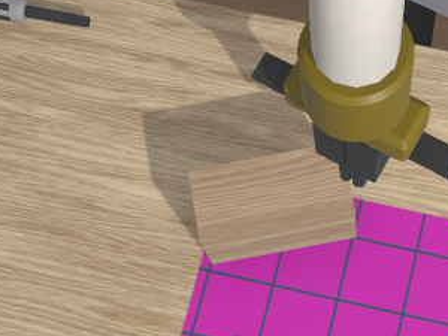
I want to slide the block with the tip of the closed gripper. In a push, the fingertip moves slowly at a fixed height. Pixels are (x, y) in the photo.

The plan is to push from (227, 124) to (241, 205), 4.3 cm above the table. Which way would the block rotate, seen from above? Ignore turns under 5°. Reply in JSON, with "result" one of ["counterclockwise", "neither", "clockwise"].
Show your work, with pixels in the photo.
In the photo, it goes mostly down.
The center of mass is at (274, 204). Projected to the push's height, it's at (273, 199).
The push's line passes left of the center of mass.
Pushing down, left of the center of mass, turns it counterclockwise.
Answer: {"result": "counterclockwise"}
